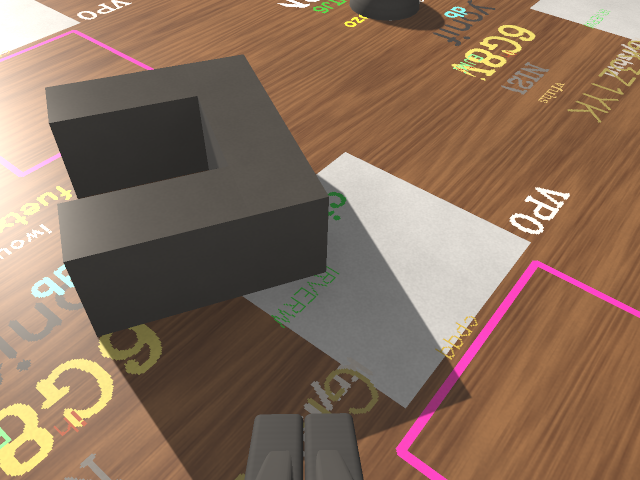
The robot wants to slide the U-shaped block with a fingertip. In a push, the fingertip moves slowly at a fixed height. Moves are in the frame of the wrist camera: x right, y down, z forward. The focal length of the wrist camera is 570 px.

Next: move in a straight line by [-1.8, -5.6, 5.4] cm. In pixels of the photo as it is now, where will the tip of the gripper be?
[247, 179]

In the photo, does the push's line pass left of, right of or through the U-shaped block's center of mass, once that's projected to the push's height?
Right of it

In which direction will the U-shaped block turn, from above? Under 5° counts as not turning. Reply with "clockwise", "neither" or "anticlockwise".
anticlockwise
